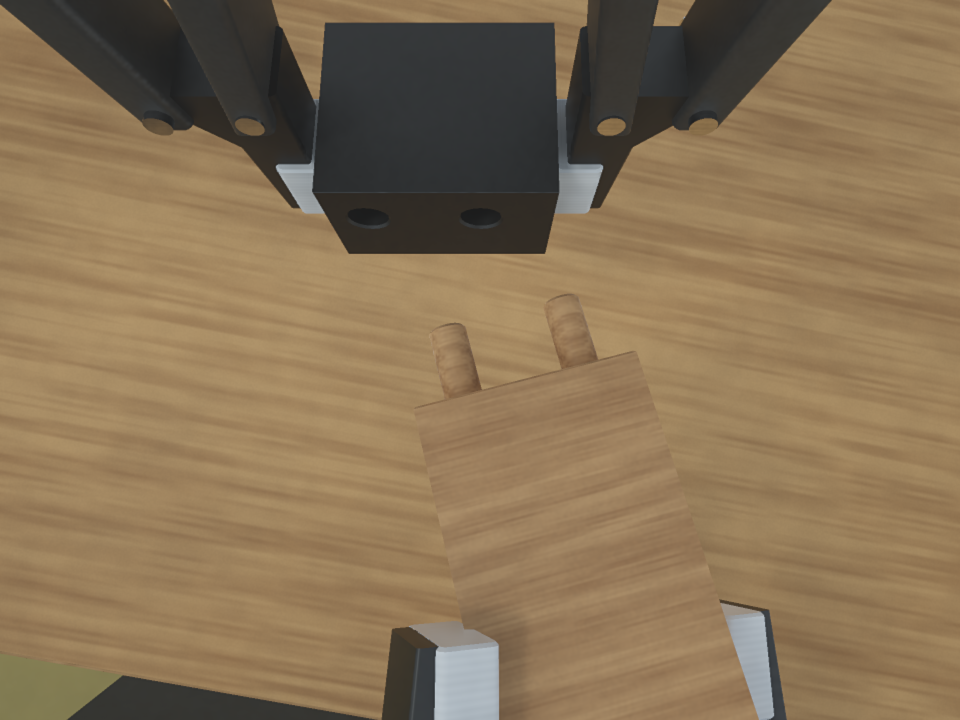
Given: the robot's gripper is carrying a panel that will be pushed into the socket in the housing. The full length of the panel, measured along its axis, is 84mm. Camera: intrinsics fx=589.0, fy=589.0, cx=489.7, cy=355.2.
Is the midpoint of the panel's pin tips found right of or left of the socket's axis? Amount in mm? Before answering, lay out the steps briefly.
Tip at [503, 314], socket at [424, 218]
Gap along the axis ≈ 19.5 mm
Pushed straight in, it lands at [503, 218]
Its miss has a component of 78.6 px right
Scale that way ≈ 5.12 px/mm
Offset = 78.6 / 5.12 = 15.4 mm
Final answer: right, 15.4 mm
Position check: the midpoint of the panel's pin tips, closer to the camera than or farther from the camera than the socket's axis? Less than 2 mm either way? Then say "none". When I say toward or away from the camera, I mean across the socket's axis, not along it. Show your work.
Tip at [503, 314], socket at [424, 218]
Gap along the axis ≈ 19.5 mm
Pushed straight in, it lands at [503, 218]
Its miss has a component of 2.2 px closer to the camera
Scale that way ≈ 2.33 px/mm
Offset = 2.2 / 2.33 = 0.9 mm
Final answer: none
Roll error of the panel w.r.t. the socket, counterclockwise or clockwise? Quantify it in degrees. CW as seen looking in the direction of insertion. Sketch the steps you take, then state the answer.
Across its tip, its midline runs from [429, 333] to [577, 295]
Matched to the socket, that would run from [429, 332] to [576, 295]
So it's rolled about 1° counterclockwise
Final answer: counterclockwise, 1°
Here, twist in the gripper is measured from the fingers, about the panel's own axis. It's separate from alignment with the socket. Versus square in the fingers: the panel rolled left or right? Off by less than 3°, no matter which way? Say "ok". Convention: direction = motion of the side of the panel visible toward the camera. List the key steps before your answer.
Across its tip, its midline runs from [429, 333] to [577, 295]
Square in the fingers, that would run from [433, 321] to [566, 308]
So it's rolled about 26° left
Final answer: left
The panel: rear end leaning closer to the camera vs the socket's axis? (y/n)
yes
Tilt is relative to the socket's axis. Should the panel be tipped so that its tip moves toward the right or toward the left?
Its tip should move toward the right.
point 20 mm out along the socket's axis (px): [421, 316]
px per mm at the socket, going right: 5.1
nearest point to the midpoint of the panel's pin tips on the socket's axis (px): [421, 314]
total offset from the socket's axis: 15.4 mm
